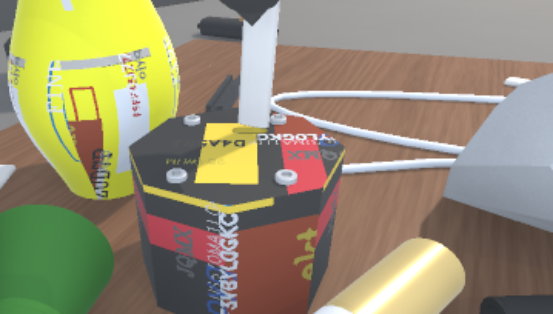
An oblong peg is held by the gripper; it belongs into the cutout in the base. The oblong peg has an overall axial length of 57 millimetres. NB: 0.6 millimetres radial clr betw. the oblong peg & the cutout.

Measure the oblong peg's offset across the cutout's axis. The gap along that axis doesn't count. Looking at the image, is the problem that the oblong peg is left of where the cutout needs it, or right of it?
It's right of it.
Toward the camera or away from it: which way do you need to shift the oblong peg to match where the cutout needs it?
Away
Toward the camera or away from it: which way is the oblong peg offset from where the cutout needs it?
Toward
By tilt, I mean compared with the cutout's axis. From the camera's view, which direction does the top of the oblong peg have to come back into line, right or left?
Left
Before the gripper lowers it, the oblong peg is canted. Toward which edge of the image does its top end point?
Right
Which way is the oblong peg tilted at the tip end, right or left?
Left
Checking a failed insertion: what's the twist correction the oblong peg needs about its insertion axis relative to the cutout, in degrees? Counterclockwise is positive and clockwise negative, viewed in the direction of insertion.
22°
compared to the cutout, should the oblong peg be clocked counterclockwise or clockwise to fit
counterclockwise
